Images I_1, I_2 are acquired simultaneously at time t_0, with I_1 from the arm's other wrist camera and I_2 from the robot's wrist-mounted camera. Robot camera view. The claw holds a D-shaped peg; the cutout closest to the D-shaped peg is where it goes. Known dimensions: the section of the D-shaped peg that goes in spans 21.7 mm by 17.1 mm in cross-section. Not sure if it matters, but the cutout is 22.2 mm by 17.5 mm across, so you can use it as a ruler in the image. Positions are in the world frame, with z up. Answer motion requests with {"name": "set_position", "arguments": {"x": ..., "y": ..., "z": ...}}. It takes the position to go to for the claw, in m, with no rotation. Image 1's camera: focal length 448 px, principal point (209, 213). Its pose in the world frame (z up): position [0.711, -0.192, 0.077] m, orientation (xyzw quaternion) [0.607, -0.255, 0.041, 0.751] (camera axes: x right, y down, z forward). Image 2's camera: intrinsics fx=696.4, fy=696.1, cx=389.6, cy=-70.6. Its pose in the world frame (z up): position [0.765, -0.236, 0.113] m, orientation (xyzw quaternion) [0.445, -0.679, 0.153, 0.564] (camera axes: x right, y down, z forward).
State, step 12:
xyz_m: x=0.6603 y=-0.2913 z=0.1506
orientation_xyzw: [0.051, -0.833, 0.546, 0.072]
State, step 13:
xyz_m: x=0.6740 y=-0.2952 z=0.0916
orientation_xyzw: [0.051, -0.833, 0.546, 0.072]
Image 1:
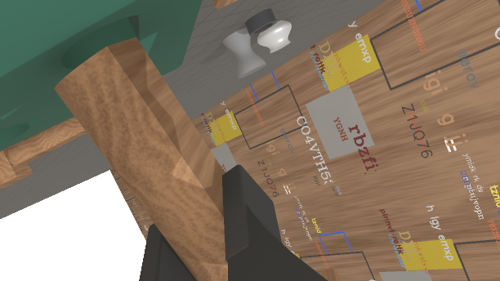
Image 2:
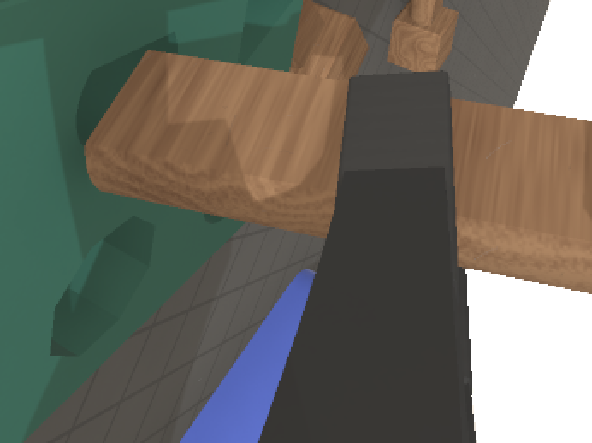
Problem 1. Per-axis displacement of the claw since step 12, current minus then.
x=0.0137 y=-0.0039 z=-0.0590
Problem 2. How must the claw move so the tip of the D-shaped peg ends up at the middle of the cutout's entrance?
{"name": "set_position", "arguments": {"x": 0.6762, "y": -0.2991, "z": 0.0890}}
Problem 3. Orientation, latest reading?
[0.051, -0.833, 0.546, 0.072]
